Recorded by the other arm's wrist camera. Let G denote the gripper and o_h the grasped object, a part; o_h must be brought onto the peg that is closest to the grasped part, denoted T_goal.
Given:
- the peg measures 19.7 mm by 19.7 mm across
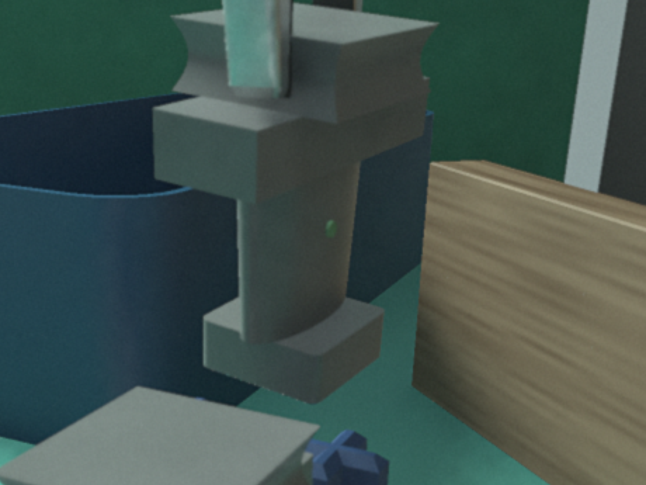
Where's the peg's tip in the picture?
(335, 446)
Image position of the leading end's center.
(293, 360)
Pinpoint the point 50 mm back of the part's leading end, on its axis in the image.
(307, 68)
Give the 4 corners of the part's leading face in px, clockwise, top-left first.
(199, 366), (275, 321), (383, 355), (315, 407)
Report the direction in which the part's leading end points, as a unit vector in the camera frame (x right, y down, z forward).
[-0.06, 0.86, 0.50]
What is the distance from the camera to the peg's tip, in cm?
17.3 cm
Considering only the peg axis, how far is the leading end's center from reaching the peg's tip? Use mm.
16.0 mm
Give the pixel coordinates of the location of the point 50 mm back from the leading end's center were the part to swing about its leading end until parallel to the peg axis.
(302, 63)
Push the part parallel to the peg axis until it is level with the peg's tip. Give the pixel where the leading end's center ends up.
(291, 441)
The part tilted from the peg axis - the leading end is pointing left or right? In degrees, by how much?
Left, 1.2°
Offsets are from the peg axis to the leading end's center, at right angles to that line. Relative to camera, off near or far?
Far
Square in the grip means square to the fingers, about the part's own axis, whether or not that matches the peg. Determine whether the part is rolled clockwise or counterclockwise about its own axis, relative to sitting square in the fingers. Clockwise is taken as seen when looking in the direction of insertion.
Clockwise
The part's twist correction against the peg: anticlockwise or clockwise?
The twist correction is anticlockwise.
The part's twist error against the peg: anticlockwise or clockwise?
The twist error is clockwise.
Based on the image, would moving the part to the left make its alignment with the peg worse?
Yes
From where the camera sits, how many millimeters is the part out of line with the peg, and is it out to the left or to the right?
8.1 mm, to the left
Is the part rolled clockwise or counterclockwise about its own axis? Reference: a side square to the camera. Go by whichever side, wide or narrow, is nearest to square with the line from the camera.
Clockwise
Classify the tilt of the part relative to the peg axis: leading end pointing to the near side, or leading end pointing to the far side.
Far side
